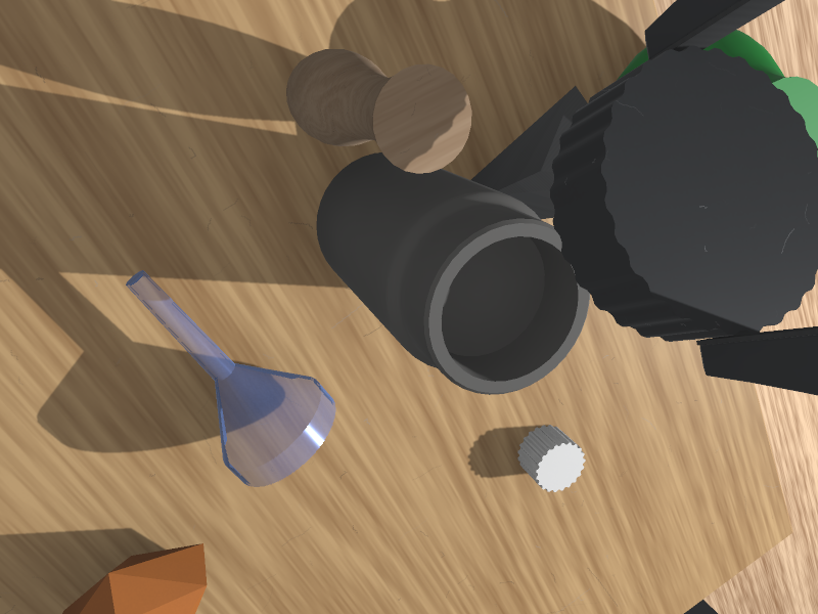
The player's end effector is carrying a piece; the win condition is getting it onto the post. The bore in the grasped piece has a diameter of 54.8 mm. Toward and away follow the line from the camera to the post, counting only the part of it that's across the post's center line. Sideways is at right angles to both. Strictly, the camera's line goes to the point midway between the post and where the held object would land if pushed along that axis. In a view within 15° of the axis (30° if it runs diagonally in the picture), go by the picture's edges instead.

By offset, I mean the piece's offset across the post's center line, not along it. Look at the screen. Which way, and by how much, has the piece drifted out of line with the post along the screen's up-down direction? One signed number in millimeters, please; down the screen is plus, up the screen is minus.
-39 mm
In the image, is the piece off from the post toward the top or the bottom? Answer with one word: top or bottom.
top
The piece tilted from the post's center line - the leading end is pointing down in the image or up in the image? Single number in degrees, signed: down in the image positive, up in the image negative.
24
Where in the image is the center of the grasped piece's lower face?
(663, 209)
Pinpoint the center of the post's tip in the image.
(512, 311)
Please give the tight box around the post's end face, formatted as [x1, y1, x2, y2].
[429, 223, 588, 392]
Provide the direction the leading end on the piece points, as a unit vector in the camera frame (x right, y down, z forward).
[-0.37, 0.12, 0.92]
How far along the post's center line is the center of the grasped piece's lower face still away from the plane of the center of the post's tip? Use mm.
39 mm
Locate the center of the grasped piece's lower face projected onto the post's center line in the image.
(591, 366)
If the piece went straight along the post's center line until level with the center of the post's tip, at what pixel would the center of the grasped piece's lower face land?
(568, 179)
